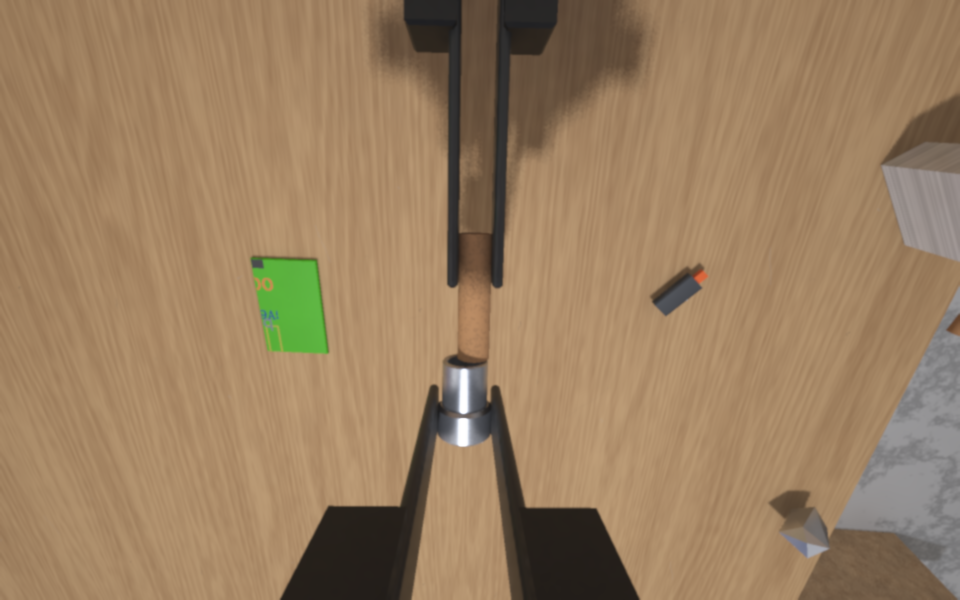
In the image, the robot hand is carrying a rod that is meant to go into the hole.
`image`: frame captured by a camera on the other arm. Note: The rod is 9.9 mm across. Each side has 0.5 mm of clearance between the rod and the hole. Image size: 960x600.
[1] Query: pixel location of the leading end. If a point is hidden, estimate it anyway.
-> (473, 357)
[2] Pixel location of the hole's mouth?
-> (465, 360)
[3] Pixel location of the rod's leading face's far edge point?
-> (473, 352)
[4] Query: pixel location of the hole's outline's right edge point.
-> (482, 360)
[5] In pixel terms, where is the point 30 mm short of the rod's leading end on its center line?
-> (475, 262)
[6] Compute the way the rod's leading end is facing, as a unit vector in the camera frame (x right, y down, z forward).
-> [-0.02, 0.98, 0.20]
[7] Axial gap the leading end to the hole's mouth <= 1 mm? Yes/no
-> yes
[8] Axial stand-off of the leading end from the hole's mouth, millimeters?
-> 0.3 mm
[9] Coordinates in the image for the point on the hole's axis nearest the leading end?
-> (465, 359)
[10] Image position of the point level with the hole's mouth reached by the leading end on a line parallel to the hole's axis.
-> (473, 357)
